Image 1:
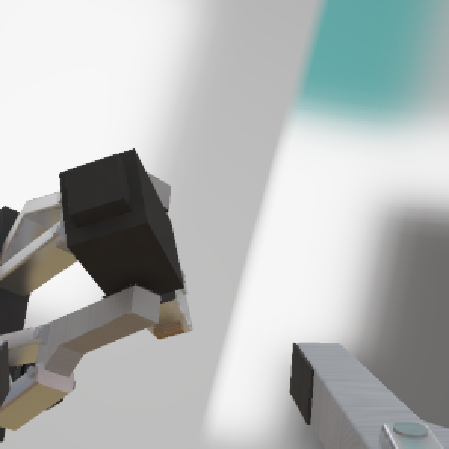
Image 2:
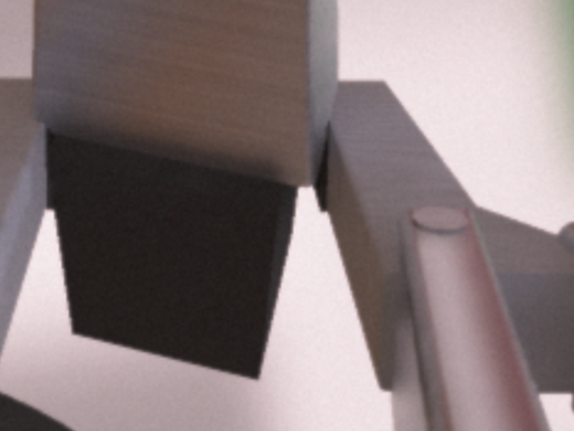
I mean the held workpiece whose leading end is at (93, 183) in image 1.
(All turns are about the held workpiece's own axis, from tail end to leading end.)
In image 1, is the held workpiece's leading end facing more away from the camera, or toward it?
Toward
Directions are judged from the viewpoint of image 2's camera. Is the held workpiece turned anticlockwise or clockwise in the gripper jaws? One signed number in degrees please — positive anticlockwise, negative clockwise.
-14
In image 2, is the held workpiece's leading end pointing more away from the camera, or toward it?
Away
